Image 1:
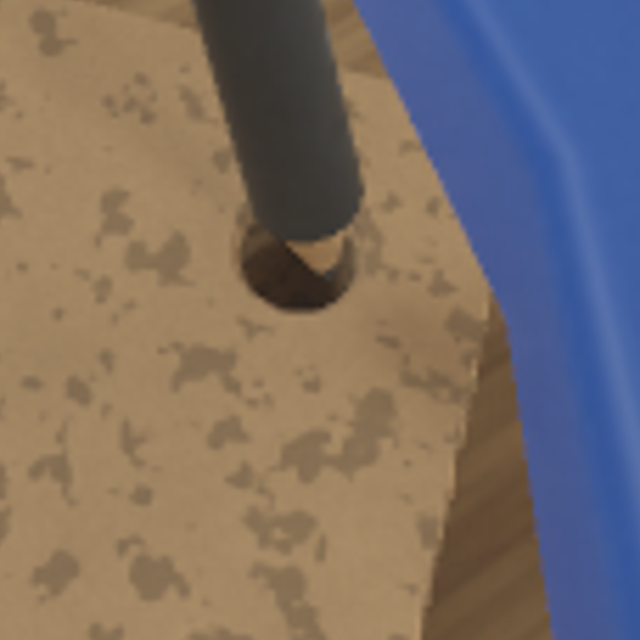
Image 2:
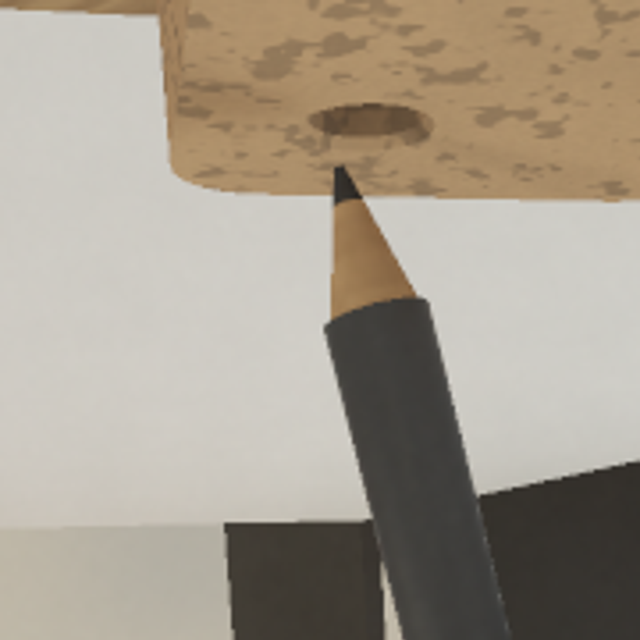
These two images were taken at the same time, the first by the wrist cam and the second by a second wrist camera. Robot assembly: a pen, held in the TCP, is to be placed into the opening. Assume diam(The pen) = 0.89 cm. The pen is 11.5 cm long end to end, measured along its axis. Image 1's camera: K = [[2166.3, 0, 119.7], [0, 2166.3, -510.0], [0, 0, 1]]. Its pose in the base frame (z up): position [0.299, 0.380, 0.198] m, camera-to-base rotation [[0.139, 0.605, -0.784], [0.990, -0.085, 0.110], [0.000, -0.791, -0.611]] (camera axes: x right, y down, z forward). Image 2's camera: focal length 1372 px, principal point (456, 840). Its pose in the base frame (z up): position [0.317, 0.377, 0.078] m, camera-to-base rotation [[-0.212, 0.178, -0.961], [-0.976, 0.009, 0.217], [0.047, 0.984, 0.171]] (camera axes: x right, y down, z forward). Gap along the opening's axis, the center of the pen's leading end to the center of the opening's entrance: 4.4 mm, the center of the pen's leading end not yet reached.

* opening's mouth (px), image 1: (298, 252)
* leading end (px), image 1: (327, 276)
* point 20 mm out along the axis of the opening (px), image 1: (311, 102)
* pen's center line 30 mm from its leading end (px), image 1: (267, 42)
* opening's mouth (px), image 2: (366, 128)
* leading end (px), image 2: (339, 168)
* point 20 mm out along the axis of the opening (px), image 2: (380, 379)
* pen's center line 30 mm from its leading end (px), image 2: (431, 538)
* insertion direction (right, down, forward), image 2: [-0.05, -0.98, -0.17]
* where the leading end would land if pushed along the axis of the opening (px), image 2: (335, 109)
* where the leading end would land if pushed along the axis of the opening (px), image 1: (324, 307)
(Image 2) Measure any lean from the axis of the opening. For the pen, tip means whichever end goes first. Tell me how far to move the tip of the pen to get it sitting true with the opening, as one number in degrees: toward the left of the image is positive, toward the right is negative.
-11.4°
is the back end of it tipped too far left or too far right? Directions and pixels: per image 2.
right
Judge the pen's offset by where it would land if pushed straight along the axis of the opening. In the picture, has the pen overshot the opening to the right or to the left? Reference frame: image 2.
It has overshot to the left.
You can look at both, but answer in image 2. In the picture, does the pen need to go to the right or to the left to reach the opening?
It needs to go to the right.
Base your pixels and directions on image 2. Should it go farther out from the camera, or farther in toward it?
Farther out from the camera, 4.8 mm.
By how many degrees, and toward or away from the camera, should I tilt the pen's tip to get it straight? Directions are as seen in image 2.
1.7 degrees, toward the camera.
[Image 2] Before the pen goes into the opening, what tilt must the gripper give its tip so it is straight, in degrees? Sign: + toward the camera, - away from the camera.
+1.7°
